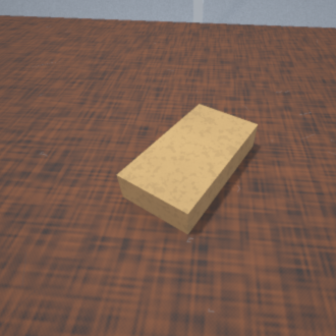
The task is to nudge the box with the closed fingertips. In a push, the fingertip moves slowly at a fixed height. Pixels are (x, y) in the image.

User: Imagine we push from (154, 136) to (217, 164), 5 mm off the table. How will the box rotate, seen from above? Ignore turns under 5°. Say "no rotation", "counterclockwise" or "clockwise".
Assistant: clockwise
